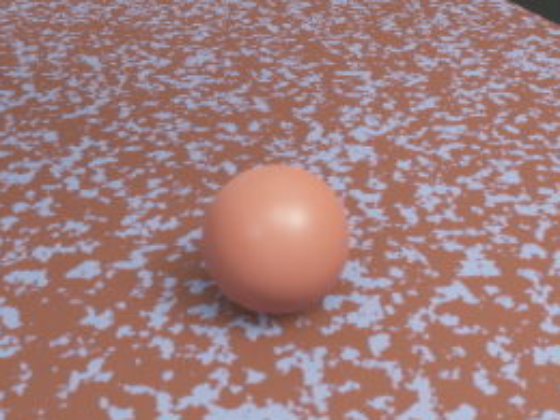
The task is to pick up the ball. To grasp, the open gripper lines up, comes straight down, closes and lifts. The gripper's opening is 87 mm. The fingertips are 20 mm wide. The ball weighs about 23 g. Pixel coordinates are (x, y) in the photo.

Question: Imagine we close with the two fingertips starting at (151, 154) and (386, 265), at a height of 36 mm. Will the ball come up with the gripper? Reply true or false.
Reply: false
